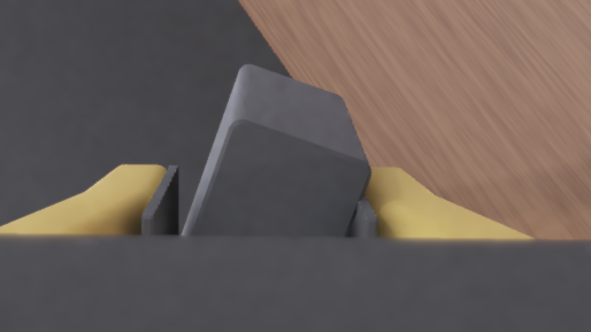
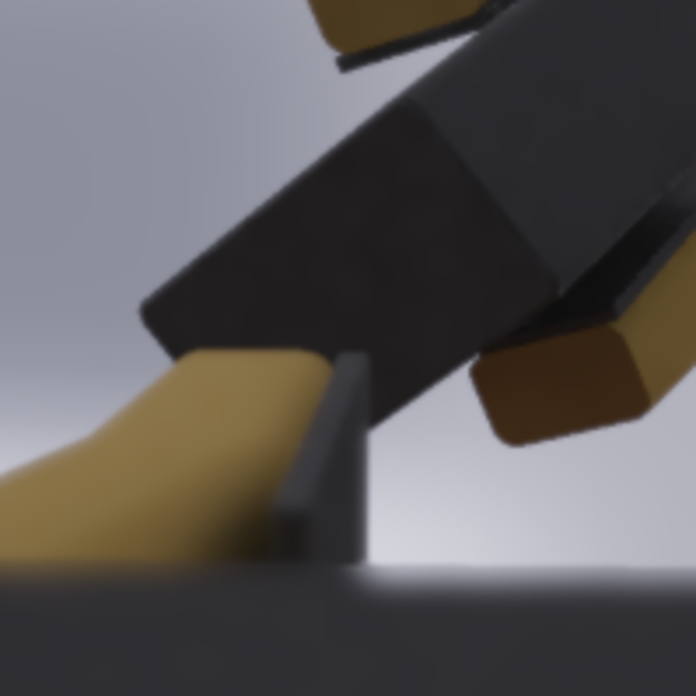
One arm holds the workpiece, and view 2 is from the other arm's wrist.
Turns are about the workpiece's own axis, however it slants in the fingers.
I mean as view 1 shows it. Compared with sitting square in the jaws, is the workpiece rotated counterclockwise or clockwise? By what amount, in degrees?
clockwise, 19°
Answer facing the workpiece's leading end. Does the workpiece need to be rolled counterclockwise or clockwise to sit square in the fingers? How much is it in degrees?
clockwise, 19°
